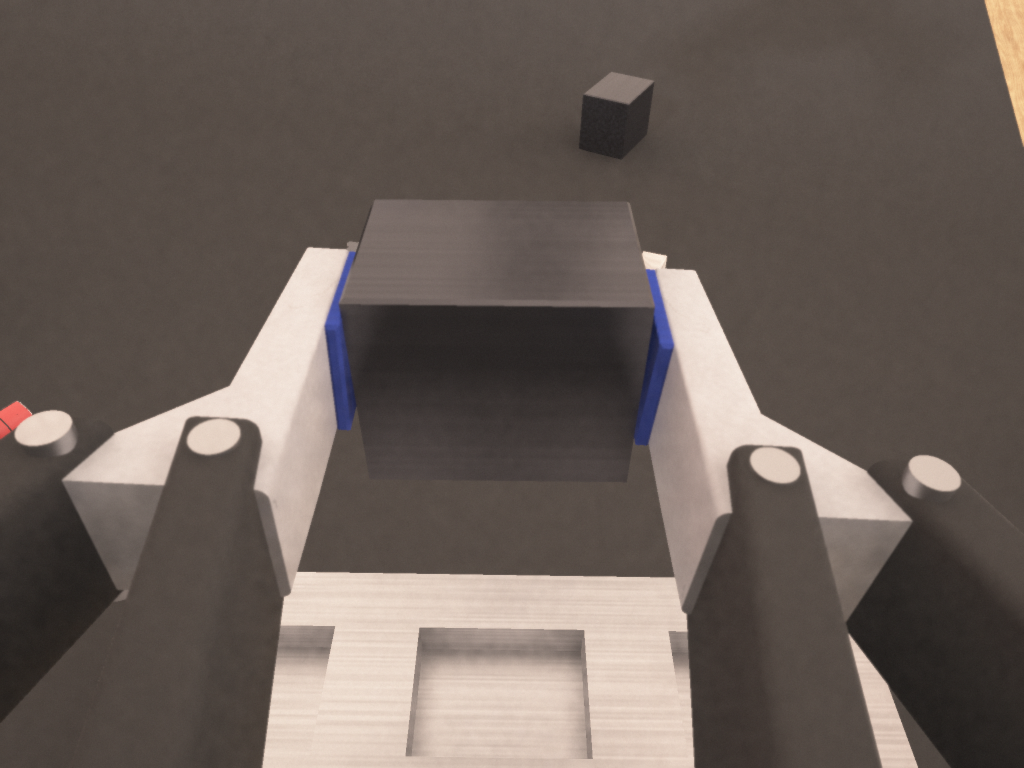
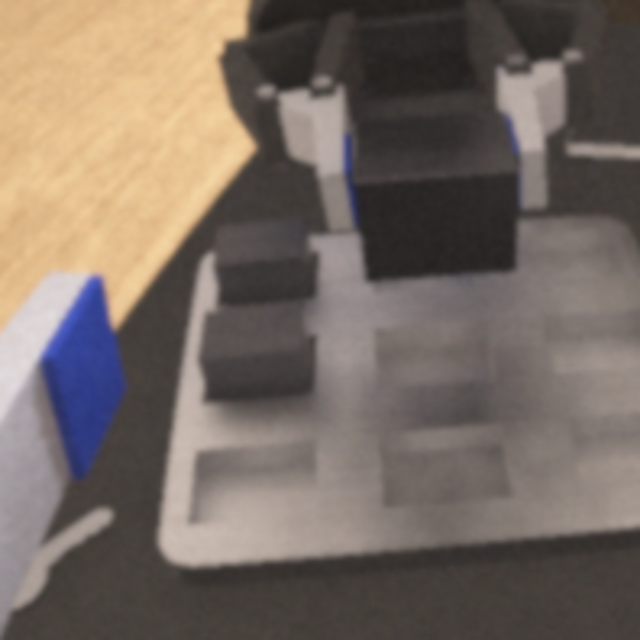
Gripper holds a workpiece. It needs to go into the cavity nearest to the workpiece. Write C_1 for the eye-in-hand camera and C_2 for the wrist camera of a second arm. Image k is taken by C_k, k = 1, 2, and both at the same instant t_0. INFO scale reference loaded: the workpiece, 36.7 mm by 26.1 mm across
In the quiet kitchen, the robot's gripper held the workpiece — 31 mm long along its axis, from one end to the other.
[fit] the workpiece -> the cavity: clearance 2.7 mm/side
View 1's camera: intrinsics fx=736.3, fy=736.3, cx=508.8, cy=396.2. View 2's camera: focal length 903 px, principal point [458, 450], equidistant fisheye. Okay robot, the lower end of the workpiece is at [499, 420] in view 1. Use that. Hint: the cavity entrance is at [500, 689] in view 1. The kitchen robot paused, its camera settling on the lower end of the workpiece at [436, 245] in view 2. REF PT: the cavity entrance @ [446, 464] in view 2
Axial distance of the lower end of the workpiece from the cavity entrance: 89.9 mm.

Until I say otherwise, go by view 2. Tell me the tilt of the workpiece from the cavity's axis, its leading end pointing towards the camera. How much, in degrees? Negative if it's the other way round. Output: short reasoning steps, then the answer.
If it were straight, the workpiece would be seen about 53° from end-on
It's seen about 50° from end-on
Its back end leans 53 - 50 = 3° closer to the camera, so its leading end points farther from the camera
Answer: -3
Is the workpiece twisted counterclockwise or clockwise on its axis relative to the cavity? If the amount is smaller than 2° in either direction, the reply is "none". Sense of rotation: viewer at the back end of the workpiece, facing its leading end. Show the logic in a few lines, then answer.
Across its leading end, its midline runs from [365, 250] to [507, 240]
Matched to the cavity, that would run from [365, 250] to [507, 240]
So it's rolled about 0°
Answer: none
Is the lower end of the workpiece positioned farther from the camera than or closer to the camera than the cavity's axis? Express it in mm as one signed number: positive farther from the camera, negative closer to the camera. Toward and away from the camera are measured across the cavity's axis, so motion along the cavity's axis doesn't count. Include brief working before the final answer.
View 2: leading end at [436, 245], cavity at [446, 464]
View 1: leading end at [499, 420], cavity at [500, 689]
Let g be the gap along the axis, d the offset away from view 2's camera, and s the offset to the right in view 2
s ≈ 0.3 mm
In view 2 it looks 55.3 mm out along the axis: 0.63 g + 0.78 d = 55.3
In view 1 it looks 39.0 mm out along the axis: 0.42 g - 0.91 d + 0.06 s = 39.0
Solving: g = 89.6 mm, d = -1.5 mm
Answer: -1.5
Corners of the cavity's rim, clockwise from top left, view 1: [419, 627], [584, 629], [592, 759], [405, 756]
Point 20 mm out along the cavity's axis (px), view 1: [500, 648]
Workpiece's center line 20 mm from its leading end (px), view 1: [499, 315]
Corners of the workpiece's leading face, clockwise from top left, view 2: [364, 220], [500, 210], [514, 272], [366, 283]
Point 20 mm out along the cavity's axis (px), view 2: [444, 423]
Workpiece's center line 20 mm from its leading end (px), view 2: [434, 180]
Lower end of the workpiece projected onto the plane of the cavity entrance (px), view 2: [447, 468]
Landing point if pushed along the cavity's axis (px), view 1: [499, 681]
